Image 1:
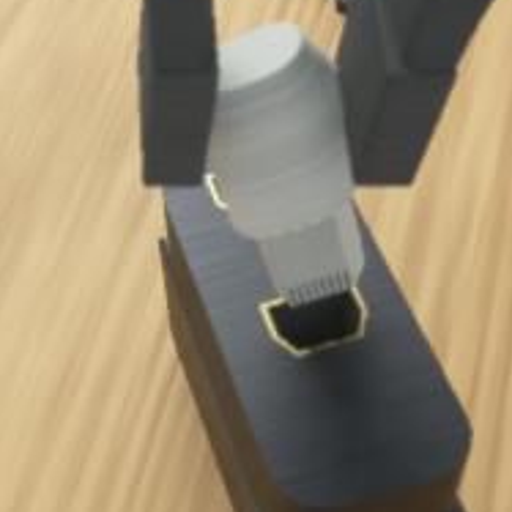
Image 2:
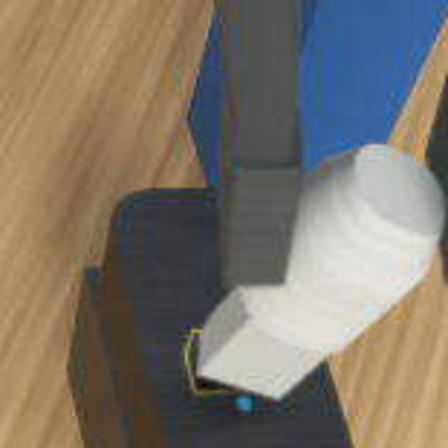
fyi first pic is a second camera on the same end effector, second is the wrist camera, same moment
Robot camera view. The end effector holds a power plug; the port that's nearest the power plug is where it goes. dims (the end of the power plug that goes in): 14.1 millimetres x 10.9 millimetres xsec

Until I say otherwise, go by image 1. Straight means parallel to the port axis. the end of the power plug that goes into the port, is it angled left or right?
right
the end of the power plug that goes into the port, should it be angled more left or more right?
left
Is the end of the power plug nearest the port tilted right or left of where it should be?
right
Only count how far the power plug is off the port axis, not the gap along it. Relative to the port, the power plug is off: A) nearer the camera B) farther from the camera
B
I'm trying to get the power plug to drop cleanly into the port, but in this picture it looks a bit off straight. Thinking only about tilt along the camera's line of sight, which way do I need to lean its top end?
Toward the camera
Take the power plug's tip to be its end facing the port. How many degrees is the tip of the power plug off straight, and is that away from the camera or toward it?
3°, toward the camera
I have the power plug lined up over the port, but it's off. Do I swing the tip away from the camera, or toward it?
Away from the camera.
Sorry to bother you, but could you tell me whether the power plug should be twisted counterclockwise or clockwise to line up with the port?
Counterclockwise
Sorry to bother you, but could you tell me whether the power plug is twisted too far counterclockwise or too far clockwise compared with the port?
Clockwise
